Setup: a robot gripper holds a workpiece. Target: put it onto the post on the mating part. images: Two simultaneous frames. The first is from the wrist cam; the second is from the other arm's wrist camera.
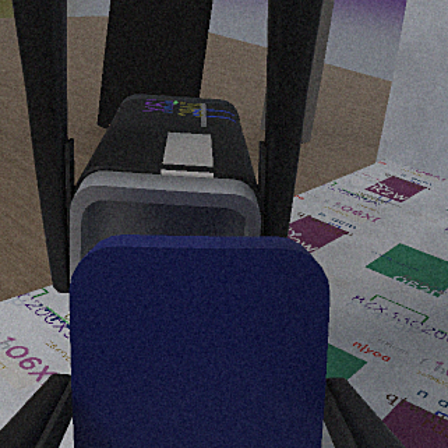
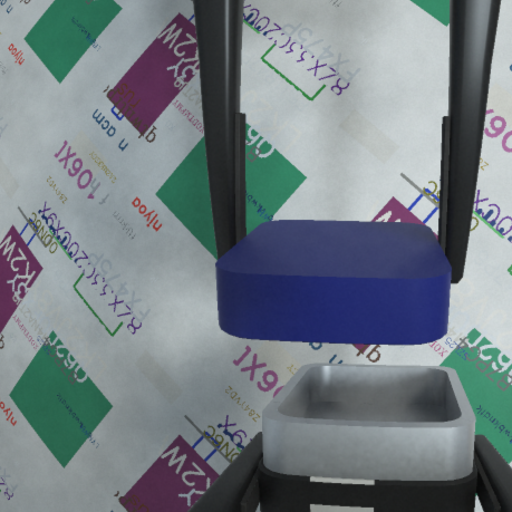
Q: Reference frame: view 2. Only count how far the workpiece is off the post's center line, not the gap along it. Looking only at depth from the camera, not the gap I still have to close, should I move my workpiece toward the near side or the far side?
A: Toward the near side.
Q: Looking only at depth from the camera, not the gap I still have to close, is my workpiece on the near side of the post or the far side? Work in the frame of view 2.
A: It's on the far side.
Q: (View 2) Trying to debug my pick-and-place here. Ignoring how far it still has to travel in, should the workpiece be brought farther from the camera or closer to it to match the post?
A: Closer
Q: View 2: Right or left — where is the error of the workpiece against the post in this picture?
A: Left
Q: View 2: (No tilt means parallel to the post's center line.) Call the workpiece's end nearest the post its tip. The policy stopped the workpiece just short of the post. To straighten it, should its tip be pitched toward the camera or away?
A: Its tip should be pitched toward the camera.
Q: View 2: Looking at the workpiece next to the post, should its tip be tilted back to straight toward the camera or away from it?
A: Its tip should be tilted back toward the camera.
